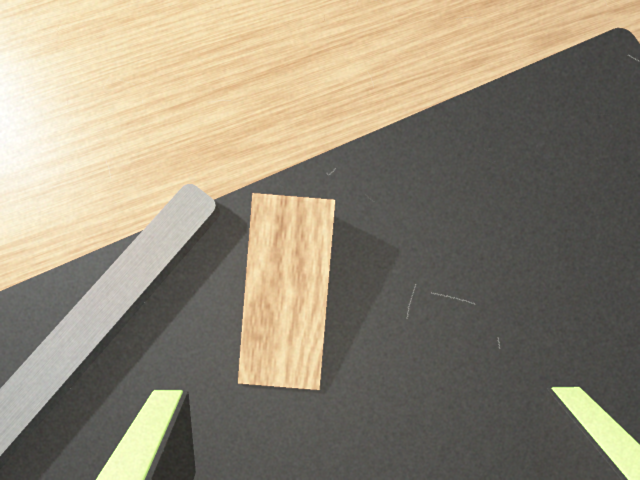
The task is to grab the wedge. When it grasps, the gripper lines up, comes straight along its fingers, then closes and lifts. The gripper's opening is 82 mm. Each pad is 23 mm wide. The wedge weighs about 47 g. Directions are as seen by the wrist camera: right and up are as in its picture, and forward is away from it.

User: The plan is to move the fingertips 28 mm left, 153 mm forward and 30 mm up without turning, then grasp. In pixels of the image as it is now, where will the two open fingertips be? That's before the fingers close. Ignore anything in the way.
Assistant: (218, 266) and (362, 266)

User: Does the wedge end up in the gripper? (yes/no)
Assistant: yes

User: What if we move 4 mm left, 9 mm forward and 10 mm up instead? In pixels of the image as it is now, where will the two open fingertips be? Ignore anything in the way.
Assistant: (186, 379) and (507, 377)

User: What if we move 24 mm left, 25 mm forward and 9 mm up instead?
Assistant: (132, 366) and (415, 364)

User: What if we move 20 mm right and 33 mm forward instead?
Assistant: (288, 387) and (553, 385)

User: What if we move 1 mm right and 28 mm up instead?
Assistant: (195, 312) and (541, 311)
